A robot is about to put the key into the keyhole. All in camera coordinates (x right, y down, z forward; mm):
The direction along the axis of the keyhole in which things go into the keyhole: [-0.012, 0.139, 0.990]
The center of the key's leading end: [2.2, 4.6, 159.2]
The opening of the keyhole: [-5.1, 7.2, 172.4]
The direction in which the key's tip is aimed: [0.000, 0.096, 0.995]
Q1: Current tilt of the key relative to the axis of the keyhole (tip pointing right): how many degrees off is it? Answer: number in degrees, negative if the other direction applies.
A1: 0.6
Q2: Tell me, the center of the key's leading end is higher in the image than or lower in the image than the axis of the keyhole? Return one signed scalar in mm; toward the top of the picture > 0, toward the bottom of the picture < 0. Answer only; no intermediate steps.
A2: 0.7
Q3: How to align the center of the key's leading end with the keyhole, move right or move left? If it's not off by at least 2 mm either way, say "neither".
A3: left
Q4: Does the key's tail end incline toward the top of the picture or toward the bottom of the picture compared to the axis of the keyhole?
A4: down
